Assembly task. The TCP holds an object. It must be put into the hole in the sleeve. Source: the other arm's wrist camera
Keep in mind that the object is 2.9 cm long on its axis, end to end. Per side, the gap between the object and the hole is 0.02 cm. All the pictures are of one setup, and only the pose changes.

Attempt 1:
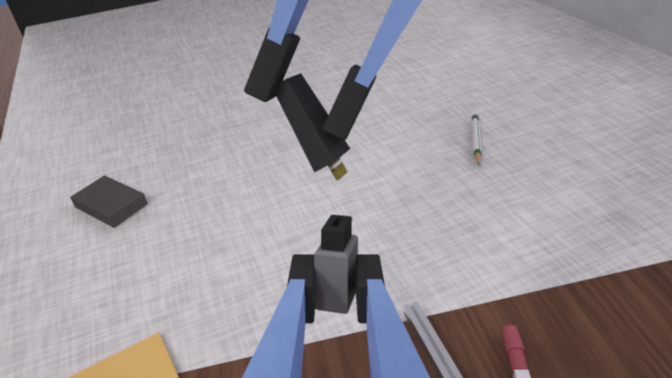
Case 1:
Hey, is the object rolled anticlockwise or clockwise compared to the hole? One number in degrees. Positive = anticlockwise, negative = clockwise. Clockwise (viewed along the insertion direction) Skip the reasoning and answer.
-8
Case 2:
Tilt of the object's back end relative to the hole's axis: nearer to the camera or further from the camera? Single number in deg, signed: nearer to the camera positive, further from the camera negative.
-11
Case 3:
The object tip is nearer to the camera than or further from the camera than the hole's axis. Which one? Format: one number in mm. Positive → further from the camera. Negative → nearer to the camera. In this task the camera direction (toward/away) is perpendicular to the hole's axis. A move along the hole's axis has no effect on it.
+6
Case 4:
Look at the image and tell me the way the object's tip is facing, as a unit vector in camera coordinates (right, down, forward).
[0.50, 0.86, 0.14]
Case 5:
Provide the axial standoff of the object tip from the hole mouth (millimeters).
11

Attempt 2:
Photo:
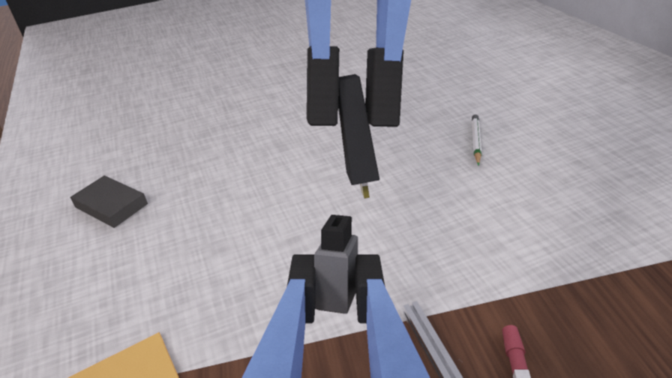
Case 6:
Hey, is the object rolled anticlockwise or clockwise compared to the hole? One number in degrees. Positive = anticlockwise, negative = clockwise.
+19
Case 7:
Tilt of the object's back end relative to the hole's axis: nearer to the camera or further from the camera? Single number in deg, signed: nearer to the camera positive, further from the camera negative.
-2
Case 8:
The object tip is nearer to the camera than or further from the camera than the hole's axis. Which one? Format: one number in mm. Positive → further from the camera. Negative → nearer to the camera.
-5
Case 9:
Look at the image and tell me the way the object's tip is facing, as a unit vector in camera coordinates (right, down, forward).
[0.17, 0.94, 0.30]
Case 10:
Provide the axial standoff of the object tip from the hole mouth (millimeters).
9

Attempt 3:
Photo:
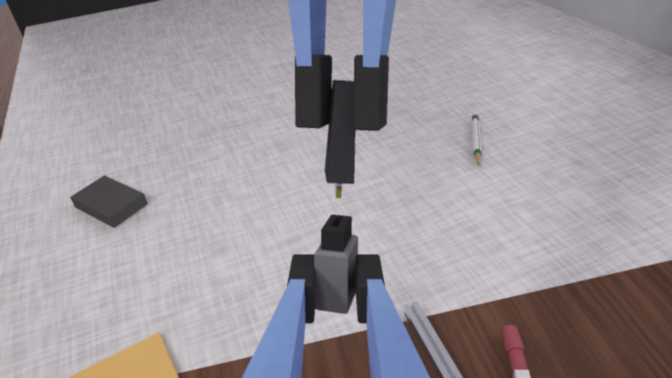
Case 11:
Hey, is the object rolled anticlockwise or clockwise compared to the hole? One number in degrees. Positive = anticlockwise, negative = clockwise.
+18
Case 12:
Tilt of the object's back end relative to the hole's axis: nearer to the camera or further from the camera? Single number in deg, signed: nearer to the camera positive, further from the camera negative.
-3
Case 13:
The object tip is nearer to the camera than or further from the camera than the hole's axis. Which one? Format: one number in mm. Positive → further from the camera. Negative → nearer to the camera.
+1
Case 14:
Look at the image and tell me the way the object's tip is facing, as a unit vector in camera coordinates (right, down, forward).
[-0.05, 0.95, 0.29]
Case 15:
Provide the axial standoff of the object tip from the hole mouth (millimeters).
7

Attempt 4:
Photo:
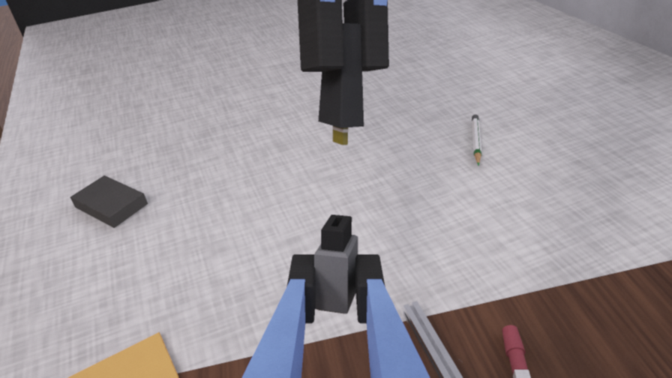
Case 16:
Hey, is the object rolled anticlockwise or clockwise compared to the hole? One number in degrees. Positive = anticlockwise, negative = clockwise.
+42
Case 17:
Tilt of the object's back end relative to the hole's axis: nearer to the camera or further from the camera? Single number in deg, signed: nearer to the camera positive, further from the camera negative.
-5
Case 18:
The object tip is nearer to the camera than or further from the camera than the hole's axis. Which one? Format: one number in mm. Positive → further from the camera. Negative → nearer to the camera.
+3
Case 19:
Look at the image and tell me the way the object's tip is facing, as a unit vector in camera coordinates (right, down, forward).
[-0.02, 0.96, 0.26]
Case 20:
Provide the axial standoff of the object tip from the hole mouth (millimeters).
20

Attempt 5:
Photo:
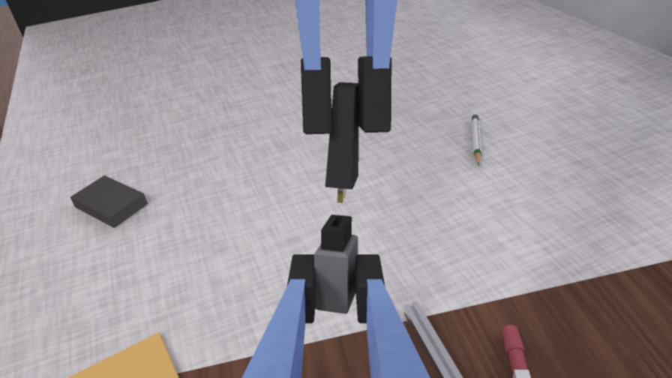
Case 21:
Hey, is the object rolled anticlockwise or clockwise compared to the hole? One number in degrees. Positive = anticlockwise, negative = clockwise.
+5
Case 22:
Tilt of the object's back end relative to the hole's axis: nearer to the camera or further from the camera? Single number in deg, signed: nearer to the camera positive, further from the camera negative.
-2
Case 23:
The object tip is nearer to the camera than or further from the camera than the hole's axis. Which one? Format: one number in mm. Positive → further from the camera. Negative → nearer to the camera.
-2
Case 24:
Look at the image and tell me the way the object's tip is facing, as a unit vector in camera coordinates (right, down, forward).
[-0.04, 0.95, 0.32]
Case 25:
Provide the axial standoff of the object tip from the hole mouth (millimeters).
7

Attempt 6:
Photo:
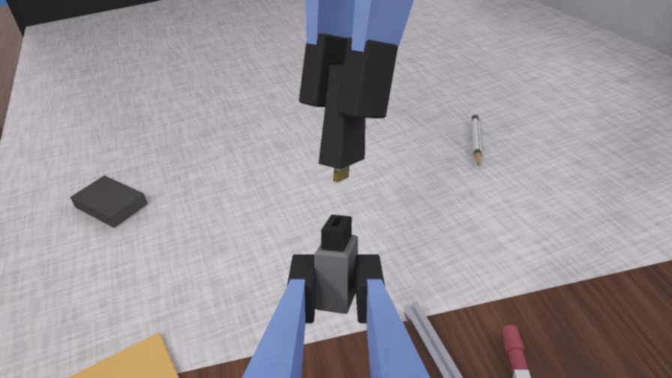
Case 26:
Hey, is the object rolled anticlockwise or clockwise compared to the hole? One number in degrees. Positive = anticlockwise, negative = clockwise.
-19
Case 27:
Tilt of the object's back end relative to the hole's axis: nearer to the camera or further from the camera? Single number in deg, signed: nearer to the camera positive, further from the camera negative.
0
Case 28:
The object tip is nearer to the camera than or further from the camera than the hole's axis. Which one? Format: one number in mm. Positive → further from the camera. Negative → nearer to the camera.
+2
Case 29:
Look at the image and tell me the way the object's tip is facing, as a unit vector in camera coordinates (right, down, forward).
[-0.06, 0.94, 0.35]
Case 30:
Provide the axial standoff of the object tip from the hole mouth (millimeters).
11
